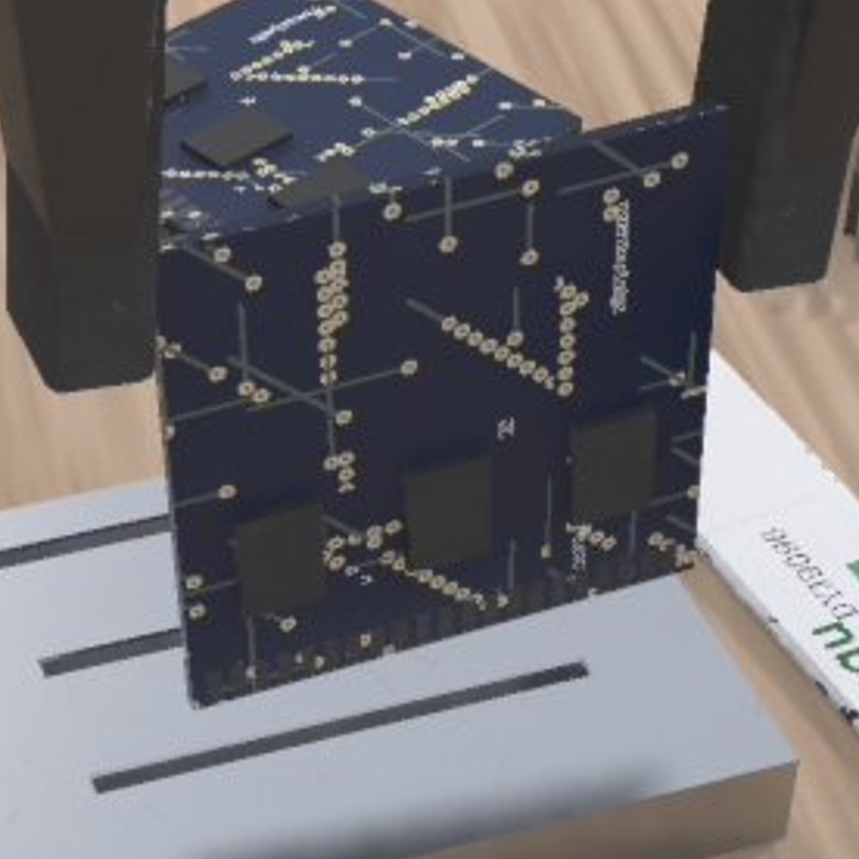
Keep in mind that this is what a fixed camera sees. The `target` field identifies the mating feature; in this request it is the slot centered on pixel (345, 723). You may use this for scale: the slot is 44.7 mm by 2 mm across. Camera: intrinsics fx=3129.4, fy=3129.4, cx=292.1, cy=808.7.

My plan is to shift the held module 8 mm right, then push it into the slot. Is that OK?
Not yet. That move goes the wrong way. Swing the held module's back end 3° right and 4° away from the camera, pivoting on its bottom. Shift the held module 8 mm left. Then push it straight in.
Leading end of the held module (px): (444, 633)
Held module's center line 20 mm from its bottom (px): (442, 454)
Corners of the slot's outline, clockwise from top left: (91, 776), (580, 659), (589, 673), (98, 791)
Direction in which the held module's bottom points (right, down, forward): [0.04, 0.66, 0.75]
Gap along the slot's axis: 11 mm
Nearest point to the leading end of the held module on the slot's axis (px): (348, 625)
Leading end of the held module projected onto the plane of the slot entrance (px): (438, 731)
